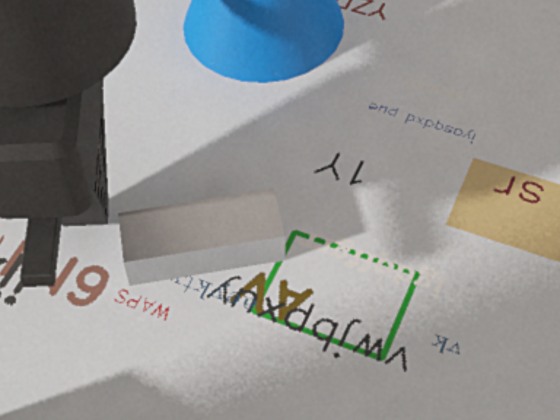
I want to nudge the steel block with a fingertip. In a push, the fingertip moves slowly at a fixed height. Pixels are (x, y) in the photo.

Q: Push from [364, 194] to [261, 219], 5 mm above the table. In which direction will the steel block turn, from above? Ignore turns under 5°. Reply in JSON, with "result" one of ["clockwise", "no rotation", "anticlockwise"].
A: {"result": "no rotation"}
